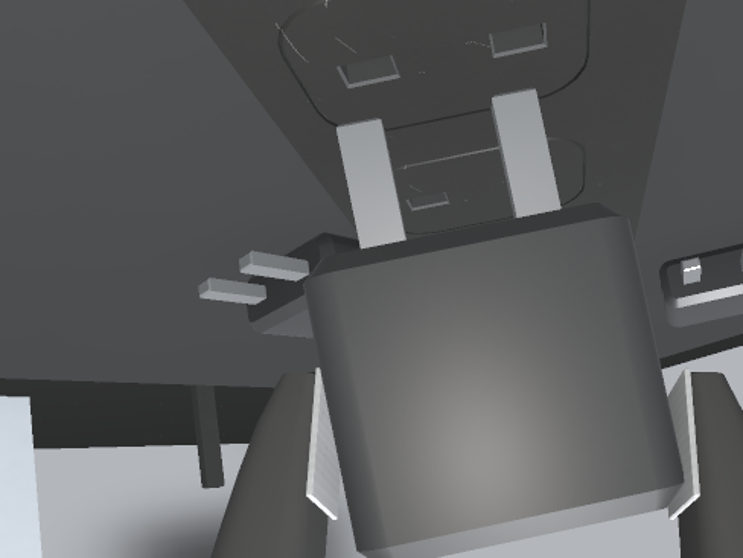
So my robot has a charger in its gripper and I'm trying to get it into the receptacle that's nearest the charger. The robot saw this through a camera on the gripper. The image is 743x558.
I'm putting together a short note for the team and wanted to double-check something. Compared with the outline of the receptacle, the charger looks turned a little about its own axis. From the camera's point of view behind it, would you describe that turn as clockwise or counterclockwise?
Clockwise
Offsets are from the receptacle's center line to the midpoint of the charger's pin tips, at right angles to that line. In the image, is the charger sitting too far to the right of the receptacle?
No
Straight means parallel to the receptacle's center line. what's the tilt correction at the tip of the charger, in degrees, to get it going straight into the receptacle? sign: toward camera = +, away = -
-7°
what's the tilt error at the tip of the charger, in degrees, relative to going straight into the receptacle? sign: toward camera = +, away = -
+7°
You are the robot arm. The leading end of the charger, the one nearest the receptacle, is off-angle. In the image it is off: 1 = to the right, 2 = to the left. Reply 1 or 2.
2
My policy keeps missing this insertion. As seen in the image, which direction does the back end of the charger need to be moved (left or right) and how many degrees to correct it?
Left, 2 degrees
